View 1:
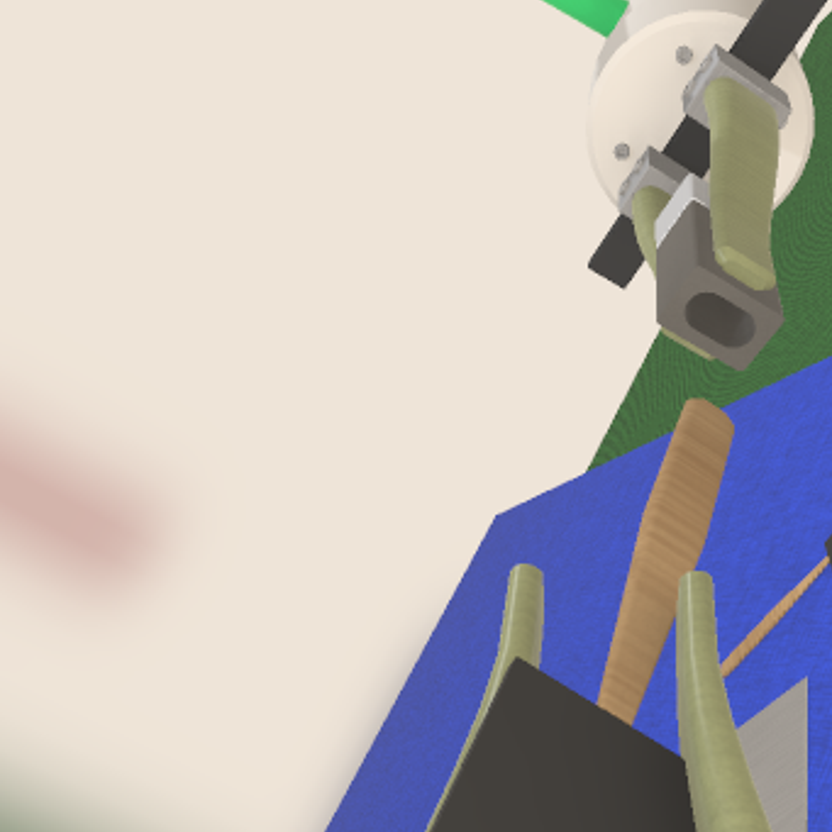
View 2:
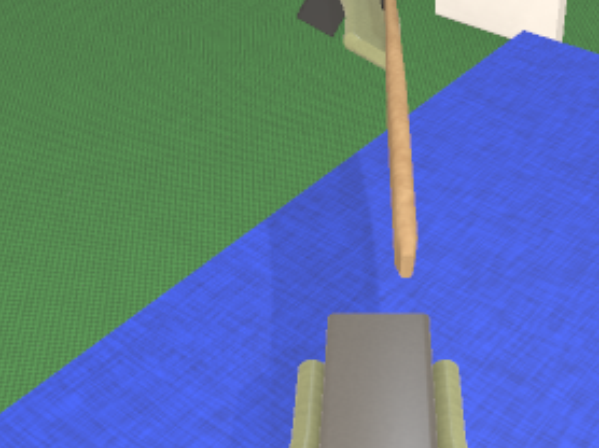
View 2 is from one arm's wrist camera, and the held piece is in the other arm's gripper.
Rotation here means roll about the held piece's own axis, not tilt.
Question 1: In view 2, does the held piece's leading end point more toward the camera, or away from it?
Toward
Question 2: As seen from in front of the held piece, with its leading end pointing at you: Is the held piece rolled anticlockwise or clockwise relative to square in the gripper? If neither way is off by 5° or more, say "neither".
Anticlockwise
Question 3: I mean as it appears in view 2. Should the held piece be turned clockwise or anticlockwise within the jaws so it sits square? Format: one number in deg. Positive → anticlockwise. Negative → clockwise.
-29
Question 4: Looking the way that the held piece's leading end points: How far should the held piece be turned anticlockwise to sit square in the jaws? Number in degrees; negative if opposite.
29
